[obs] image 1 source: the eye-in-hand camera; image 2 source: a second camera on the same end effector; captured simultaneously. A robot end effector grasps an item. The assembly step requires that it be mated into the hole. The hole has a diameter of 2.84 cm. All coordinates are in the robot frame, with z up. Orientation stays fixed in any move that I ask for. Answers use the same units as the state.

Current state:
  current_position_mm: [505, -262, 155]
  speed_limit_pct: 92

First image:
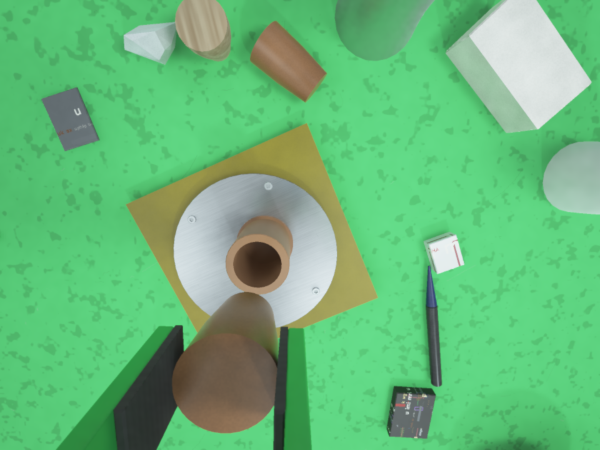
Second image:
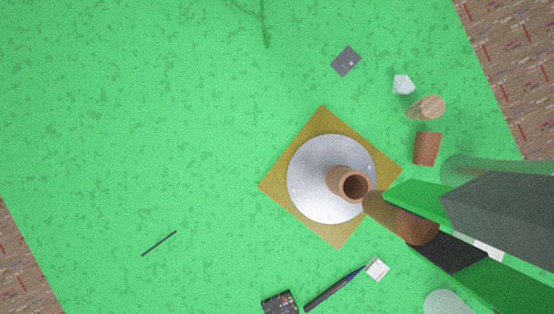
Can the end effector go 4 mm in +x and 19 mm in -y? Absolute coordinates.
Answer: [509, -281, 155]
